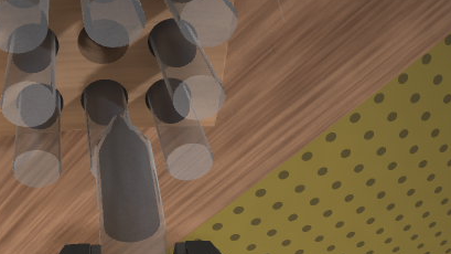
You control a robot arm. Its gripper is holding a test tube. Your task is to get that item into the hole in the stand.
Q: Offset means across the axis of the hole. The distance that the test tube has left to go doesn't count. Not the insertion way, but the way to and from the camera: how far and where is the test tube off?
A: 6.7 mm too far from the camera
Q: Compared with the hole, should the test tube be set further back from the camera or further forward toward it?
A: Further forward
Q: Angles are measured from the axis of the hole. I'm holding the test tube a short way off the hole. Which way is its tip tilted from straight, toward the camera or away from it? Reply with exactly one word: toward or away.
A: toward
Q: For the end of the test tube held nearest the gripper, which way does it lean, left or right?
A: left
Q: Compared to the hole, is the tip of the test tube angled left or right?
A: Right.
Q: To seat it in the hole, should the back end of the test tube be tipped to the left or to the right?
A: right
